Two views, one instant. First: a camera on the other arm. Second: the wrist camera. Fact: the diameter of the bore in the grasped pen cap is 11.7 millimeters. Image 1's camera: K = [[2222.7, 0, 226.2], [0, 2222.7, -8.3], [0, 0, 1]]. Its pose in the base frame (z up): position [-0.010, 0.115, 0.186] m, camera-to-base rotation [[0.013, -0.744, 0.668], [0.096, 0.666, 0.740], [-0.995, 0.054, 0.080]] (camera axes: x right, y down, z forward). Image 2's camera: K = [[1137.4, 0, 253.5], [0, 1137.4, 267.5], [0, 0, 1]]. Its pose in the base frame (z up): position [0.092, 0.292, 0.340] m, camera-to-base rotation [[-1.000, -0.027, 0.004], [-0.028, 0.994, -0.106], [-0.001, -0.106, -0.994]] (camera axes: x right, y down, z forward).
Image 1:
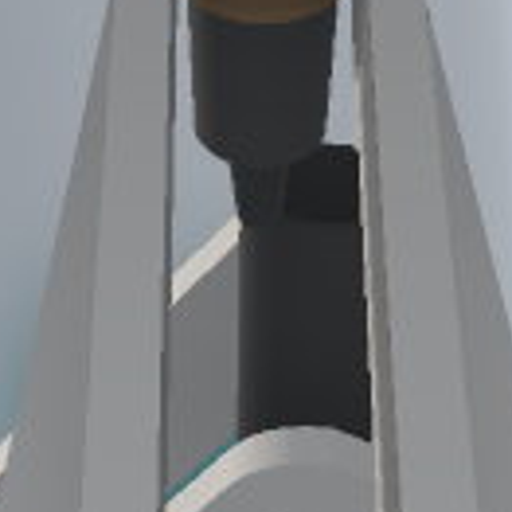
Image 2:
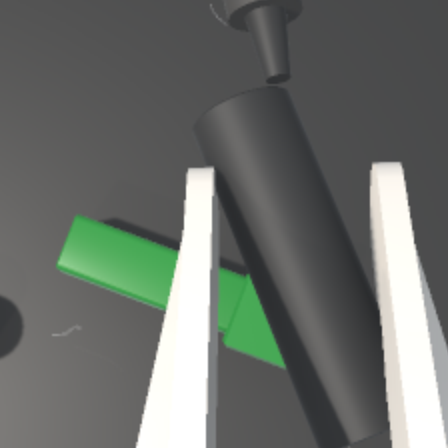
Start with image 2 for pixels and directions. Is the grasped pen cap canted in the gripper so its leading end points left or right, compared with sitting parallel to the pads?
Left

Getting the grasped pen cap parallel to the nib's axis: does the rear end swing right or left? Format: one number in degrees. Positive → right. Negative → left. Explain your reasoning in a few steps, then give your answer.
Leading end at [240, 111]
30 mm back along its center line: [325, 320]
If it were straight, that would be at [282, 332]
The difference has a component of 44.9 px right
At about 7.87 px/mm, that's 44.9 / 7.87 = 5.7 mm
Its rear end leans asin(5.7 / 30) = 11° that way, so its leading end points left
Answer: -11

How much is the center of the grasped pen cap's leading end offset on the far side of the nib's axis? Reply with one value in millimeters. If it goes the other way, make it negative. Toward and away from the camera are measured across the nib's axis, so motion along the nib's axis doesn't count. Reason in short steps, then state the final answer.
Image 2: leading end at [240, 111], nib at [278, 79]
Image 1: leading end at [328, 184], nib at [258, 214]
Let g be the gap along the axis, d the offset away from image 2's camera, and s the offset to the right in image 2
s ≈ -5.6 mm
In image 2 it looks 3.1 mm out along the axis: 0.94 g + 0.35 d + 0.01 s = 3.1
In image 1 it looks 5.4 mm across the axis (right is positive): 1.0 d - 0.06 s = 5.4
Solving: g = 1.5 mm, d = 5.1 mm
Answer: 5.1

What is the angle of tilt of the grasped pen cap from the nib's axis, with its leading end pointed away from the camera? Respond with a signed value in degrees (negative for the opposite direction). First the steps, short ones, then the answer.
If it were straight, the grasped pen cap would be seen about 71° from end-on
It's seen about 72° from end-on
Its rear end leans 72 - 71 = 1° away from the camera, so its leading end points towards the camera
Answer: -1

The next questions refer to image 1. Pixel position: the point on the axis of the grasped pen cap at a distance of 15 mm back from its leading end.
[323, 344]

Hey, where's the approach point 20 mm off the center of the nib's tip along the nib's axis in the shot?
[254, 398]

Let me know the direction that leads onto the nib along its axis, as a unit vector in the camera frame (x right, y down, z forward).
[0.01, -0.81, -0.59]

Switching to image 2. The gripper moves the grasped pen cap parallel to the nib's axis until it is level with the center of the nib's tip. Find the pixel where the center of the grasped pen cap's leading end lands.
[238, 101]

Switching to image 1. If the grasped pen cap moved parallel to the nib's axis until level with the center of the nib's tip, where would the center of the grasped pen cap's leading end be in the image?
[328, 170]

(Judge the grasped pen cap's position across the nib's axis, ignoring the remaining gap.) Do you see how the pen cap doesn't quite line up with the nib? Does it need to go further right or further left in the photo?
It needs to go further left.

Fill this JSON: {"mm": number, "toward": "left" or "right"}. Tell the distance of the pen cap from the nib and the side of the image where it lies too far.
{"mm": 5.3, "toward": "right"}
